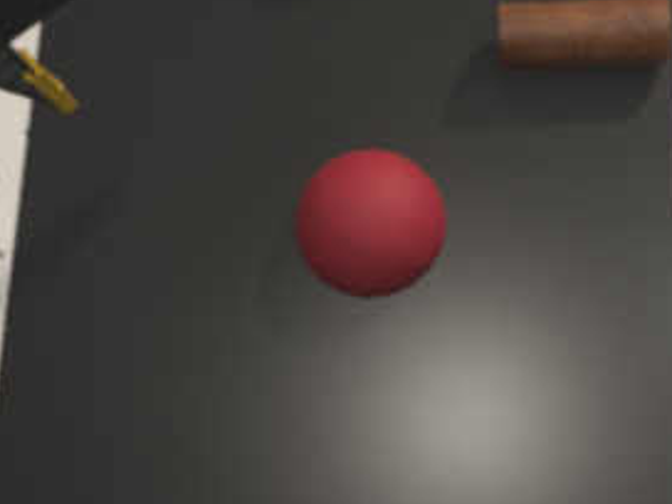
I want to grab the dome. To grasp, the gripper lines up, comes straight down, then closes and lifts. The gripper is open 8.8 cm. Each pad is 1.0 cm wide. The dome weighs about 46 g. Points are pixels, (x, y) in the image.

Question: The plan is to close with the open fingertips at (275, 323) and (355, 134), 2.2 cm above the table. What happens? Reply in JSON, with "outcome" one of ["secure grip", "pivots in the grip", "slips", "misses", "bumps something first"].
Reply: {"outcome": "slips"}
